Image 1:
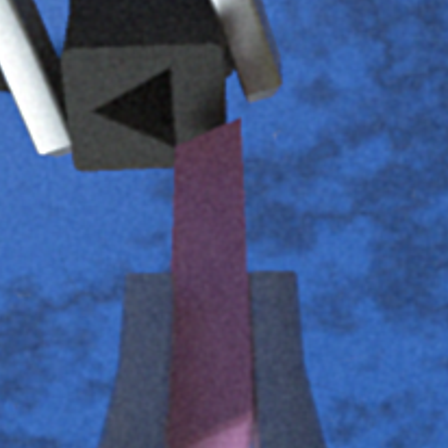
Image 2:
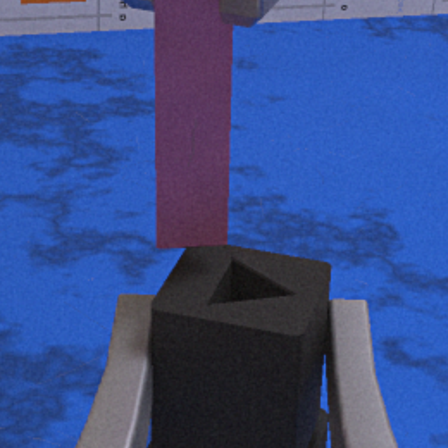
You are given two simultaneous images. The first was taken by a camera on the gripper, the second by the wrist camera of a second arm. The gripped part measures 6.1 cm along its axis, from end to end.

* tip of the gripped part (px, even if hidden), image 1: [217, 146]
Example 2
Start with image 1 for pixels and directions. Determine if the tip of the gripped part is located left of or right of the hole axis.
right
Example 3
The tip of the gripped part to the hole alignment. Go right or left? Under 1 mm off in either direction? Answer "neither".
left
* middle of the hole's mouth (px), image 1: [146, 109]
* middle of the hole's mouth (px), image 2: [244, 284]
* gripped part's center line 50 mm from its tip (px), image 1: [220, 382]
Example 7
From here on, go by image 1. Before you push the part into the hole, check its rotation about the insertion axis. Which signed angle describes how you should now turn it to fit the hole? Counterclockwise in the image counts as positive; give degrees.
+5.5°
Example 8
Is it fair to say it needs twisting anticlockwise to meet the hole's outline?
Yes
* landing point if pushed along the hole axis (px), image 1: [217, 134]
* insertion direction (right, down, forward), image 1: [-0.09, -0.52, 0.85]
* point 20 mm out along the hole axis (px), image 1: [141, 190]
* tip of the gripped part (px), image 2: [189, 238]
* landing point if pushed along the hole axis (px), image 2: [189, 257]
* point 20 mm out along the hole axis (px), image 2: [249, 154]
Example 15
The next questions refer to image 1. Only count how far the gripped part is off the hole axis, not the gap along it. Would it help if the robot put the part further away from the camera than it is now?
No
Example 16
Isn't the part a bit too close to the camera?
No
